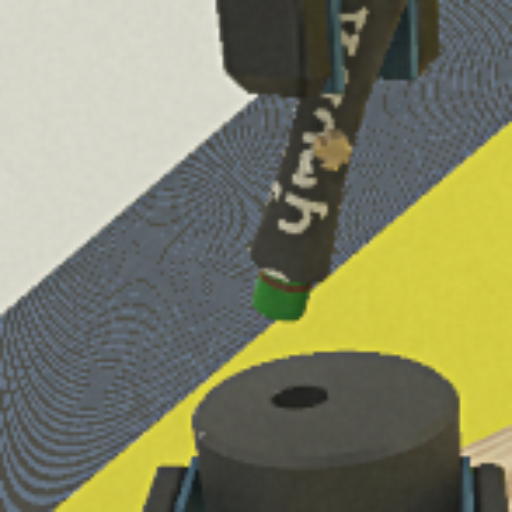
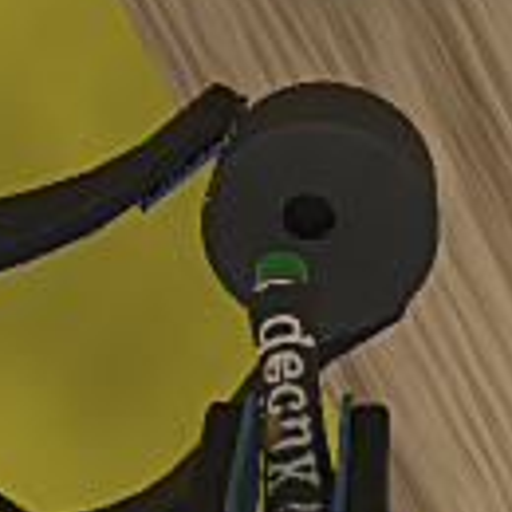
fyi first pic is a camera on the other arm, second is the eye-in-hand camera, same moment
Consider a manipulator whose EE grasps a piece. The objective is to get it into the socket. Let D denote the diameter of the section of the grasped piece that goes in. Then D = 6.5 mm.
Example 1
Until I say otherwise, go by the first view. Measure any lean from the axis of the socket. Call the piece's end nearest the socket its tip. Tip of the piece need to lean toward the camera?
Yes
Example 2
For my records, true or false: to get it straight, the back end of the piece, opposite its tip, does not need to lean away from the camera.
False
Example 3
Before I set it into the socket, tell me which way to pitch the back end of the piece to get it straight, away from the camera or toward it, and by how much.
Away from the camera by 10.1°
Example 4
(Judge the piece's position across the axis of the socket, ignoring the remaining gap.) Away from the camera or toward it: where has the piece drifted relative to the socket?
Toward it
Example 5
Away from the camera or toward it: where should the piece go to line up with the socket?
Away from it
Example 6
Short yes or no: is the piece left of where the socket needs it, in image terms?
Yes
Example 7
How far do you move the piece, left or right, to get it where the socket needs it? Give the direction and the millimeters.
1.6 mm right
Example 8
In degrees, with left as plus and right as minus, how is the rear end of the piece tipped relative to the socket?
-18.7°
